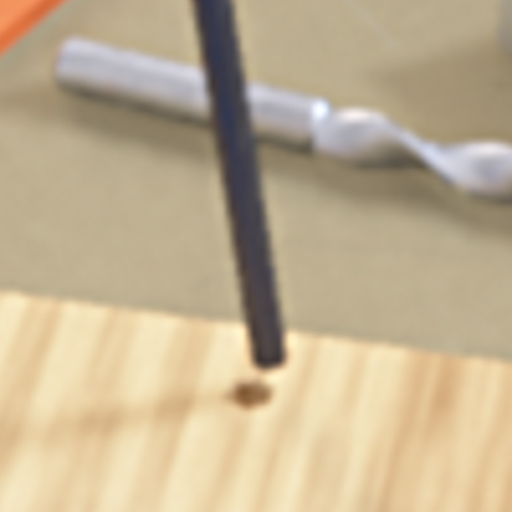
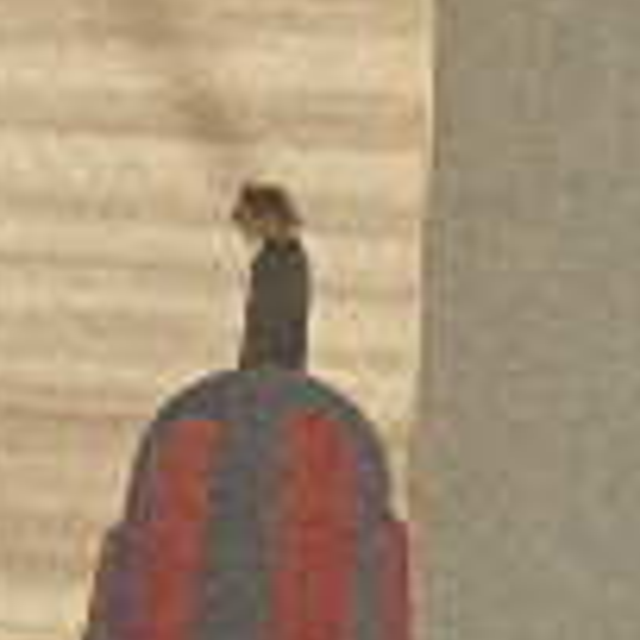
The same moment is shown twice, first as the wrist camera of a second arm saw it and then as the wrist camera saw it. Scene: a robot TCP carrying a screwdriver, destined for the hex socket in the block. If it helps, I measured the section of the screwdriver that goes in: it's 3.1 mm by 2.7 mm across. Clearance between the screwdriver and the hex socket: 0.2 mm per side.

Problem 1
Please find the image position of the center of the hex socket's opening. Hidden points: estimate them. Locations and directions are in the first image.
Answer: (249, 392)
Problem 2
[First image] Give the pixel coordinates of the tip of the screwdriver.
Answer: (270, 363)
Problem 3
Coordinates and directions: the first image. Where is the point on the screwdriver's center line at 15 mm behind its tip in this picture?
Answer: (244, 201)
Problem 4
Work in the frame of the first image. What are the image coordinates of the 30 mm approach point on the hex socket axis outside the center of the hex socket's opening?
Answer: (261, 74)
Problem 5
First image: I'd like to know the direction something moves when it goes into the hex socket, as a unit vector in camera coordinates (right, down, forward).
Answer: [0.01, 0.80, 0.61]
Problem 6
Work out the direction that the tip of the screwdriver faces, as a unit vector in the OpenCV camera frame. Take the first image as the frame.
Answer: [0.17, 0.84, 0.52]
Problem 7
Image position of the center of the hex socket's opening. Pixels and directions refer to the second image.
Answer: (262, 218)
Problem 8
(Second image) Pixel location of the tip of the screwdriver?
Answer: (281, 261)
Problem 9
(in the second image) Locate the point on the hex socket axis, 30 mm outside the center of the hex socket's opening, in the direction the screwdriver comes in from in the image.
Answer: (205, 489)
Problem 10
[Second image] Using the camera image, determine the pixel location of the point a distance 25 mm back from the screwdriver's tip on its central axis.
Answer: (269, 400)
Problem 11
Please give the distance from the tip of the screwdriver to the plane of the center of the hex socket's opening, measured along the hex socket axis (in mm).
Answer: 2
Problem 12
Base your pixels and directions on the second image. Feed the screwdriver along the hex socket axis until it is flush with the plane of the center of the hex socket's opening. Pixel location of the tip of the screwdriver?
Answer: (285, 243)
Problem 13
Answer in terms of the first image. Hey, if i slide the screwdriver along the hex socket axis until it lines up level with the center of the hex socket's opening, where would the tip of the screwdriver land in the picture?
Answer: (269, 385)
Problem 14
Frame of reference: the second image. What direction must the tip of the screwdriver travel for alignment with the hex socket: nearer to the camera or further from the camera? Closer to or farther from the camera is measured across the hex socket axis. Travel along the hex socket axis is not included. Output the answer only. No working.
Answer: Nearer
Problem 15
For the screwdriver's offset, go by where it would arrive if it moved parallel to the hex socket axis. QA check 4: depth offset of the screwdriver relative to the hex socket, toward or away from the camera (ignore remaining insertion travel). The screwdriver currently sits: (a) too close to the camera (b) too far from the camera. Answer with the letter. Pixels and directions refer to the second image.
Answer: b
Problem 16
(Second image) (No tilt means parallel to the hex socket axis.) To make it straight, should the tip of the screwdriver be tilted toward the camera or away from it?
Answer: The tip should be tilted 11° toward the camera.
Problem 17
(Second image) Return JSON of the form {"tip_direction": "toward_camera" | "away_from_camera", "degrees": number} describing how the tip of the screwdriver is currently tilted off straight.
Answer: {"tip_direction": "away_from_camera", "degrees": 11}
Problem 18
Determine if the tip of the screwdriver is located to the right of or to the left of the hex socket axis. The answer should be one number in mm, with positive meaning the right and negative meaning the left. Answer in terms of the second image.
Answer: 1
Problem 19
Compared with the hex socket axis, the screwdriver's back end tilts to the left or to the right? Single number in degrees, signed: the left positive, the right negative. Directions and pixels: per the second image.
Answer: -1
